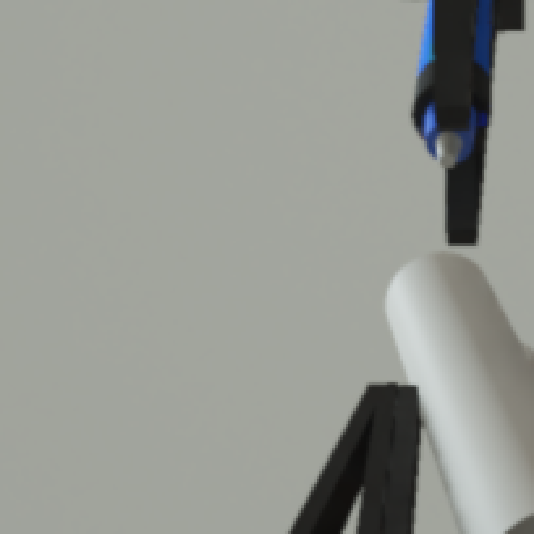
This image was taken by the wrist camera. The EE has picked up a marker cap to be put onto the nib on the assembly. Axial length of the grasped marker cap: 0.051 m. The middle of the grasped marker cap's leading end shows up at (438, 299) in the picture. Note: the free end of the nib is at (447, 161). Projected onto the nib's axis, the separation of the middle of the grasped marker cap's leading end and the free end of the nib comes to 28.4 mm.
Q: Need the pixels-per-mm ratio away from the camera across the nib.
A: 6.2
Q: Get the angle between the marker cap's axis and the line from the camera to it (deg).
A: 28 degrees
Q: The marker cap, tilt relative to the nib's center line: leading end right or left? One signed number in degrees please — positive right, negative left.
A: -13
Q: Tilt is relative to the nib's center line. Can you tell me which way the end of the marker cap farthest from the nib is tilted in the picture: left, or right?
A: Right
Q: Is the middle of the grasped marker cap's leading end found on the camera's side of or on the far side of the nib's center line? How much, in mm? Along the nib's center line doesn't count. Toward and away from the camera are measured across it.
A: far side, 2 mm
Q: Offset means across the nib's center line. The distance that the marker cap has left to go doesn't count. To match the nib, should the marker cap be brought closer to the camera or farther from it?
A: Closer
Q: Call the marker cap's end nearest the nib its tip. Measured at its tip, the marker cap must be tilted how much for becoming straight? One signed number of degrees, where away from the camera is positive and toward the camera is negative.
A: -11°
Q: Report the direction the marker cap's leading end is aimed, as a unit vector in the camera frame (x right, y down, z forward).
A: [-0.24, -0.29, 0.93]
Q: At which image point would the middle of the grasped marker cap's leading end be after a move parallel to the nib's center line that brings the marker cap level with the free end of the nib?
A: (448, 176)
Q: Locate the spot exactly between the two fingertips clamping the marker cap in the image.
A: (514, 398)
